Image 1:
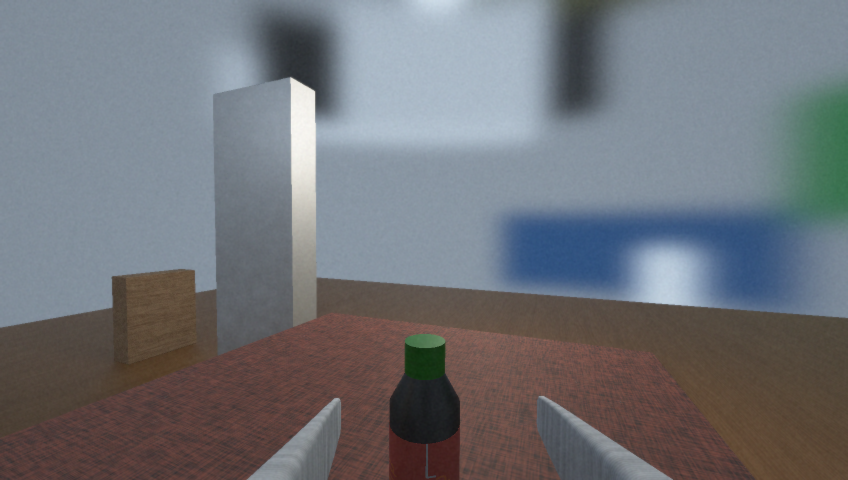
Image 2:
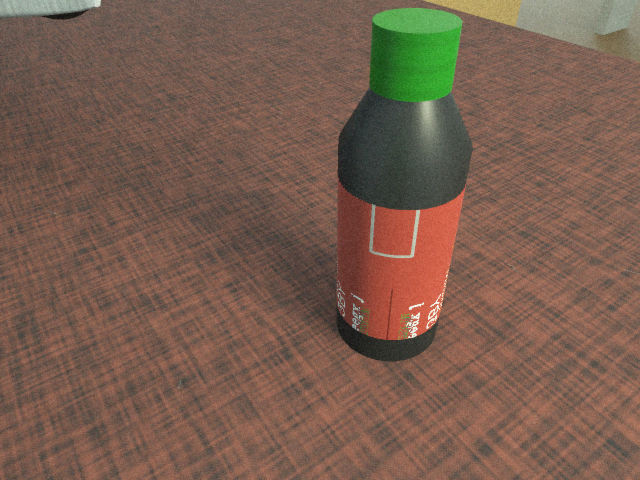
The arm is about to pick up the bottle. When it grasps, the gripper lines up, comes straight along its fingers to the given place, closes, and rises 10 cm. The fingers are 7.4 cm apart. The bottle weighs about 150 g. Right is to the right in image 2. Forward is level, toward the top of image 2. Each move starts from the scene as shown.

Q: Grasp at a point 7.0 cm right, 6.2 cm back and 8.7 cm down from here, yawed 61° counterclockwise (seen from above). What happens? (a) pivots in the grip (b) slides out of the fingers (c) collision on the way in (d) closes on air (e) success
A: b

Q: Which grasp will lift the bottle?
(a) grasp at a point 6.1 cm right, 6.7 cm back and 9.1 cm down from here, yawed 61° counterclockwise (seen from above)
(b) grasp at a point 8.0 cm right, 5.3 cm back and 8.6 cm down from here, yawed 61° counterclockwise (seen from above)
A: (b)

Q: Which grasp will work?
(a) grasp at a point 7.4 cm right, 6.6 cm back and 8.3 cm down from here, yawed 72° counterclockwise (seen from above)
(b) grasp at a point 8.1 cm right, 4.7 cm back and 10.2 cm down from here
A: (b)

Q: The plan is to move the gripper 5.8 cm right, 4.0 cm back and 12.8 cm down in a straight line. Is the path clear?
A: No

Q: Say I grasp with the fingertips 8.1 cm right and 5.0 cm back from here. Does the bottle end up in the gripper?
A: No

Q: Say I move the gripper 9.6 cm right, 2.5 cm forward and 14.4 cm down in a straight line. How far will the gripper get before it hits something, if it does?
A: About 14.5 cm

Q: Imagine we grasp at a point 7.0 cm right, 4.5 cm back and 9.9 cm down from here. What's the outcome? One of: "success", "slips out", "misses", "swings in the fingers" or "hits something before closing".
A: slips out

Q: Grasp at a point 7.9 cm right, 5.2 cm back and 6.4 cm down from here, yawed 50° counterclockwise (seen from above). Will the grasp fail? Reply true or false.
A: false

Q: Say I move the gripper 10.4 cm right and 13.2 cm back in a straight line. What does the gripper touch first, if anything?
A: The bottle

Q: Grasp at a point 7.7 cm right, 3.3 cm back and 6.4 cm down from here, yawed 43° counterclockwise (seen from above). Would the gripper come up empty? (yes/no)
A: yes
